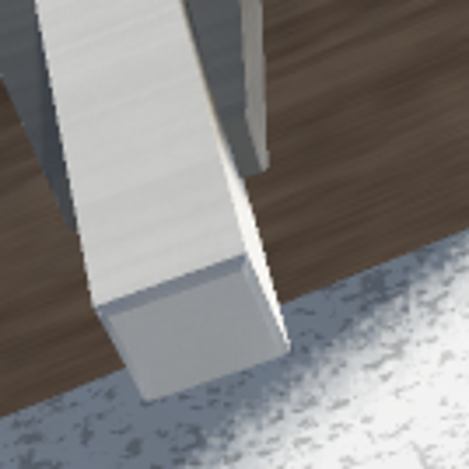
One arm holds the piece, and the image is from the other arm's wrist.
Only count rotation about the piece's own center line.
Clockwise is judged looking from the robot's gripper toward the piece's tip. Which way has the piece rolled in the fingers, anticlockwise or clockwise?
Clockwise
